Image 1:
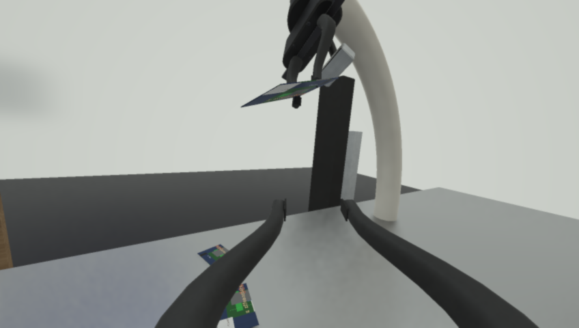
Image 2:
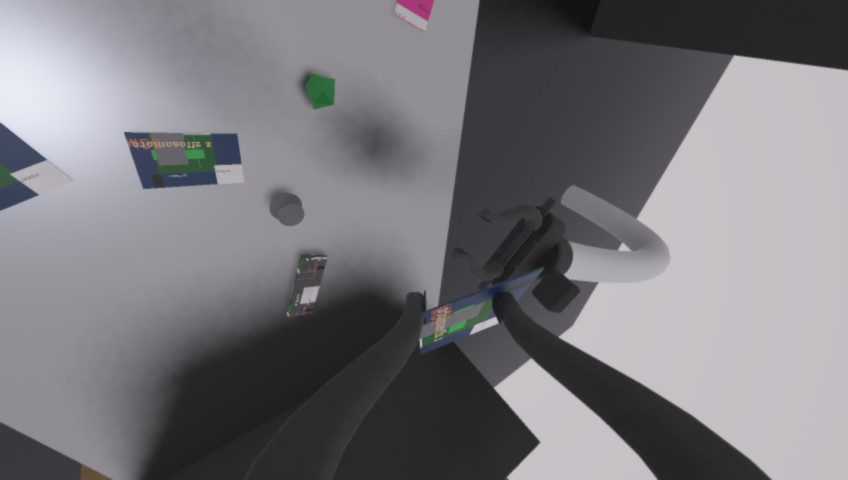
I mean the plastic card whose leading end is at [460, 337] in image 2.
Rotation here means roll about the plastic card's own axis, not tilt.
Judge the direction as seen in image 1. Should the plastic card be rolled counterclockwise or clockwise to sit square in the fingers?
Counterclockwise
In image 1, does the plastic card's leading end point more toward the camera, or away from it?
Toward
